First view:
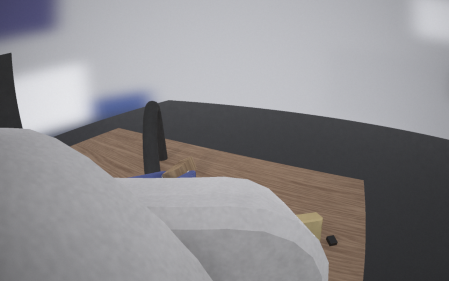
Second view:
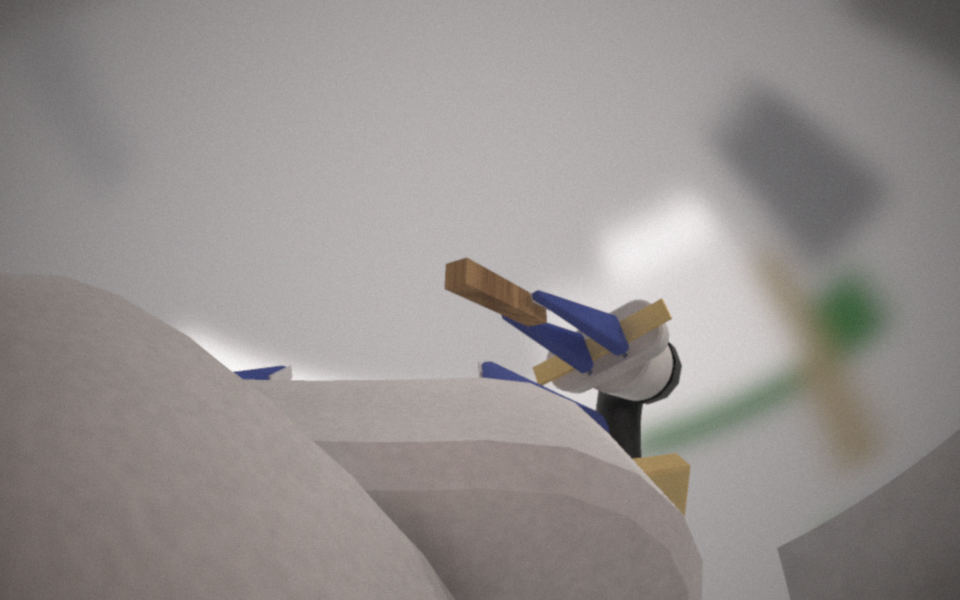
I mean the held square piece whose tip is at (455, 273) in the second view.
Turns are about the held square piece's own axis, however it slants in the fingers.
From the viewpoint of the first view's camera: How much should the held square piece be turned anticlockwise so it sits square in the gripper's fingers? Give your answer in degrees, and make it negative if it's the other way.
-19

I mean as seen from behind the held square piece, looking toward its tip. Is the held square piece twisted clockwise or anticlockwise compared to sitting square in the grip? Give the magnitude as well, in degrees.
19° anticlockwise

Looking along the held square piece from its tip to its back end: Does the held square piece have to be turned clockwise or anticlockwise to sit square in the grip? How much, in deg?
19° anticlockwise

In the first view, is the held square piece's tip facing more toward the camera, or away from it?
away

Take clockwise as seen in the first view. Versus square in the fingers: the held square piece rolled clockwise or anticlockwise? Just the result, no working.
anticlockwise
